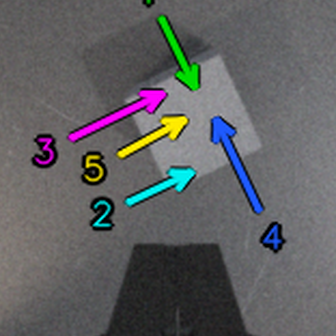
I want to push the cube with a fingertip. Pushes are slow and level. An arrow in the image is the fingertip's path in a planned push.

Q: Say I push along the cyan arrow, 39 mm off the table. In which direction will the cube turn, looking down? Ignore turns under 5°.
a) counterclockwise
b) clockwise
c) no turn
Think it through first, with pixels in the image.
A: The push goes from (128, 202) to (190, 172).
In the image, it goes mostly right.
The center of mass is at (193, 114). Projected to the push's height, it's at (194, 120).
The push's line passes below the center of mass.
Pushing right, below the center of mass, turns it counterclockwise.
Answer: a
